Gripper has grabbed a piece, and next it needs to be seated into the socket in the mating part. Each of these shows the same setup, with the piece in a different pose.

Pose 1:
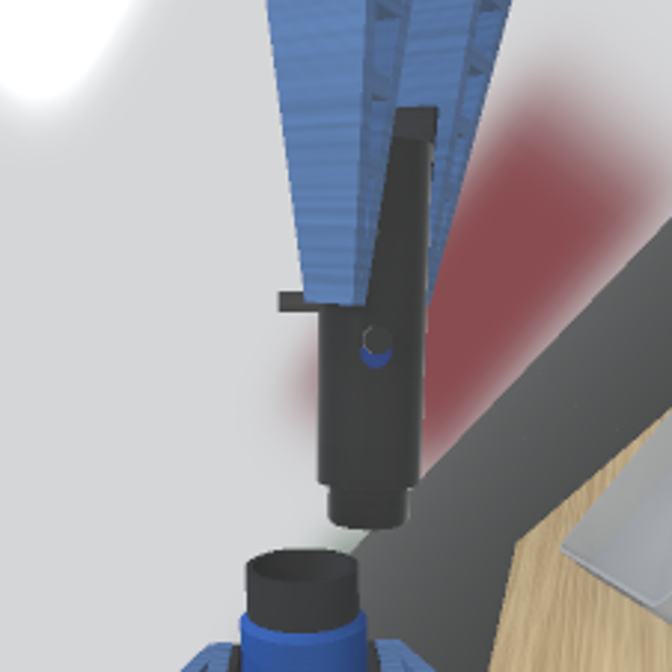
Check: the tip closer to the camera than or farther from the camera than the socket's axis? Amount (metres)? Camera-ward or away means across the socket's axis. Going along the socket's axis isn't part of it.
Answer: Farther, 0.0166 m

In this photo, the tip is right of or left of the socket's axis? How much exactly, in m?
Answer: Right, 0.0132 m

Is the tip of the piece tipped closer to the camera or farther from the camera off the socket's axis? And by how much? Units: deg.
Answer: Closer, 1°
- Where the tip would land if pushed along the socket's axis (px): (367, 538)
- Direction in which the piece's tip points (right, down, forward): [0.01, 0.97, 0.23]

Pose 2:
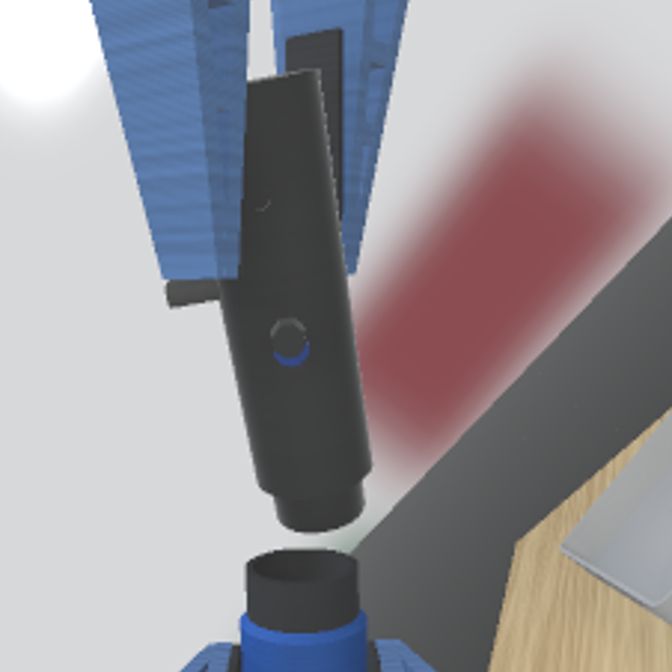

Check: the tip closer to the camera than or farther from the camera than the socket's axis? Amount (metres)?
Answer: Closer, 0.0021 m

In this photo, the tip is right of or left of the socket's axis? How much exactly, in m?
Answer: Right, 0.0039 m

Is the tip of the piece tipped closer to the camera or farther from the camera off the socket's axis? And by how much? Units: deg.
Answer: Farther, 14°
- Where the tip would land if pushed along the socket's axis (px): (322, 568)
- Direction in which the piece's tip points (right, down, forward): [0.18, 0.87, 0.46]

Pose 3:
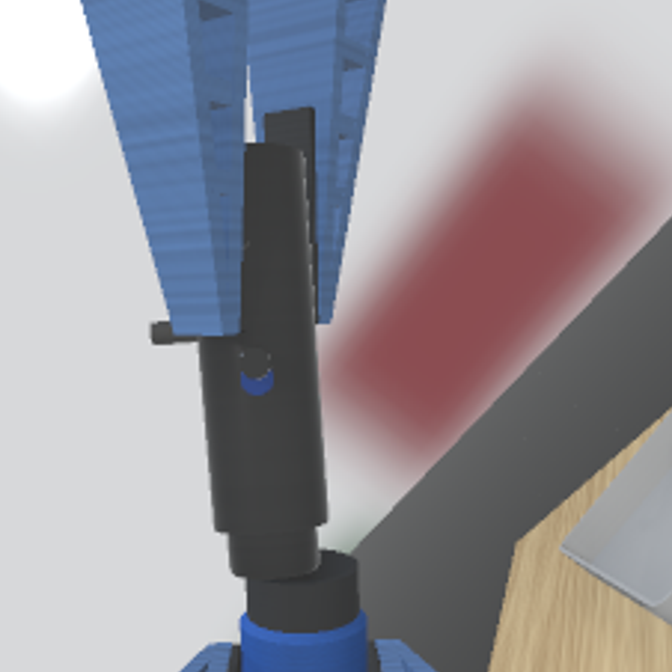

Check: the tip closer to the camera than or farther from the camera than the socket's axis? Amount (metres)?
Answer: Closer, 0.0056 m

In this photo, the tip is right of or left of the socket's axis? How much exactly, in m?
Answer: Left, 0.0051 m

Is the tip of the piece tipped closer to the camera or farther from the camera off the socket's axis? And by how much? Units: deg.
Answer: Closer, 7°
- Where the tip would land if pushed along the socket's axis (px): (275, 575)
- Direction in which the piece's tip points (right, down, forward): [0.08, 0.99, 0.13]

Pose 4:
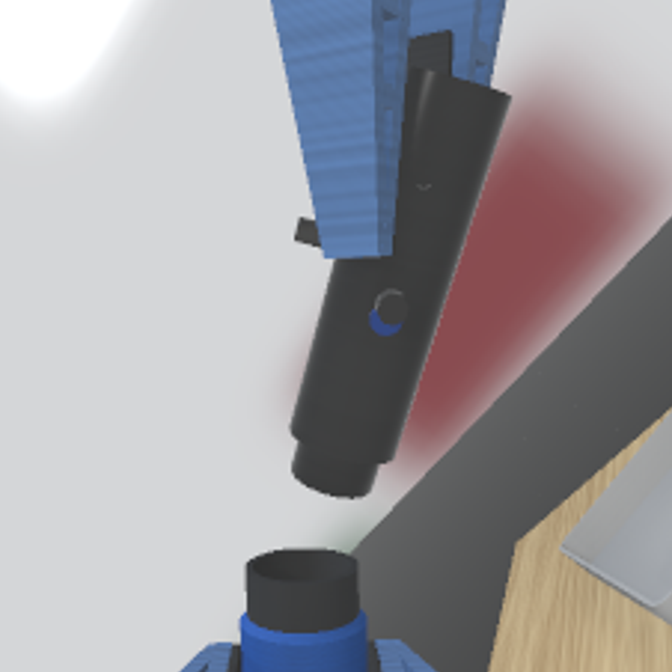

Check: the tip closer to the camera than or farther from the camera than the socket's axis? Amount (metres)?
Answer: Farther, 0.0090 m

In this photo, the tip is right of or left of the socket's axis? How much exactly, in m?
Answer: Right, 0.0060 m

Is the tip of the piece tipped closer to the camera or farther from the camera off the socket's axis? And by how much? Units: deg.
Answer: Farther, 9°
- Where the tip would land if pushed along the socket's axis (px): (331, 550)
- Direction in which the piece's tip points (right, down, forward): [-0.24, 0.88, 0.40]

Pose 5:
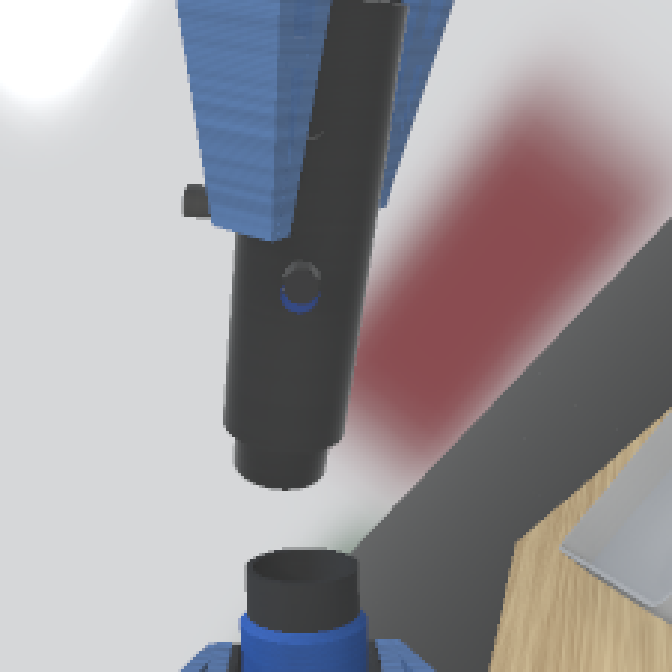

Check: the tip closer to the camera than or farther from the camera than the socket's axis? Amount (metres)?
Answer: Closer, 0.0060 m

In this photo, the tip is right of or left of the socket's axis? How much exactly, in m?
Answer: Left, 0.0036 m

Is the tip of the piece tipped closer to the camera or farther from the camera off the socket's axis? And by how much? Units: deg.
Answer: Farther, 17°
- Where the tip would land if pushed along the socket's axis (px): (282, 575)
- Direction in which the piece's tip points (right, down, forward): [-0.09, 0.85, 0.52]
